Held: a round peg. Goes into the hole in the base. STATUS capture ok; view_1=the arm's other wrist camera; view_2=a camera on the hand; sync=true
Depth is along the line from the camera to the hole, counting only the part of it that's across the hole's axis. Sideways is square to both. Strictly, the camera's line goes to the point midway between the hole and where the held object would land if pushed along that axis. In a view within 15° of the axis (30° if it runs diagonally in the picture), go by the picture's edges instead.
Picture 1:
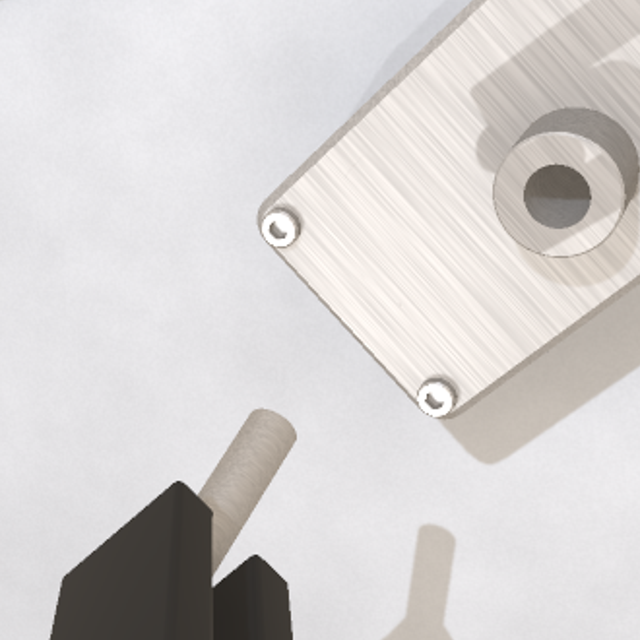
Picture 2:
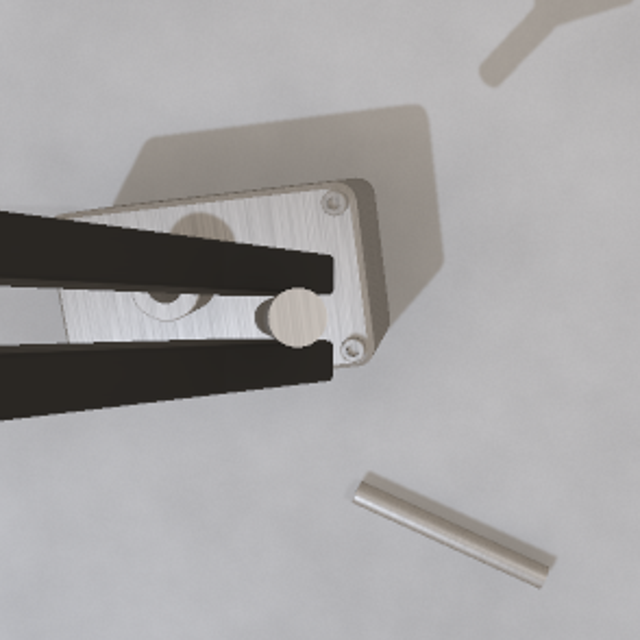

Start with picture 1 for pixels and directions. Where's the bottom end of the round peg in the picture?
x=272, y=427

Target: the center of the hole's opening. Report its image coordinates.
x=557, y=196

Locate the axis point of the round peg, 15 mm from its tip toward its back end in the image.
x=224, y=505

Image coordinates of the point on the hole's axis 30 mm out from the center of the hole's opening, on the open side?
x=510, y=268

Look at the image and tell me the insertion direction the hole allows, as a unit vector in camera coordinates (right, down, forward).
[0.40, -0.43, 0.81]

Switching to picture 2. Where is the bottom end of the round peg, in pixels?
x=272, y=317

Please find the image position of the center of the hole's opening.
x=164, y=284

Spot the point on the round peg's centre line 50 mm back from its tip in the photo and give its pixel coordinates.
x=289, y=317

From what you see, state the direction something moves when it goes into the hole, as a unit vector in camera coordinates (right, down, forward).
[0.11, -0.16, 0.98]

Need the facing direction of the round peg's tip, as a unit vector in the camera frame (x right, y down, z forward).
[-0.20, 0.04, 0.98]

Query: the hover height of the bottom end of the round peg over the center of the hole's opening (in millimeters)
38.7 mm

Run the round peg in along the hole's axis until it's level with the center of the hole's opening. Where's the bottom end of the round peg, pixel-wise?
x=312, y=287

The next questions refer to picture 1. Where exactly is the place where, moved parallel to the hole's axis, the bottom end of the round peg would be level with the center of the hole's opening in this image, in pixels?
x=358, y=322

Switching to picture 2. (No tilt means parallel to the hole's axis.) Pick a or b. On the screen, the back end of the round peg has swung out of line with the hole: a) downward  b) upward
b

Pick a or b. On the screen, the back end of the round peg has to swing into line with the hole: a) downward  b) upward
a

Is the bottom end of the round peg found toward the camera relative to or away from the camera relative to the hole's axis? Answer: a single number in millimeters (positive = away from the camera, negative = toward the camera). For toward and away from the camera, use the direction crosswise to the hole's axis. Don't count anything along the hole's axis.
-34.8

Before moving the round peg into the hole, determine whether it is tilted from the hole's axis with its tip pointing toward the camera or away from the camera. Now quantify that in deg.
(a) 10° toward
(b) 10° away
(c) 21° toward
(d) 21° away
d

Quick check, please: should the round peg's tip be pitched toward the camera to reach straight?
Yes

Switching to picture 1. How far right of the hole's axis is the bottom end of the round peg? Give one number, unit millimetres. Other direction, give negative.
-29.6

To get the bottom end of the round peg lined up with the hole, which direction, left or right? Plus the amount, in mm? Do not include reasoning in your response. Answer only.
Right, 29.6 mm
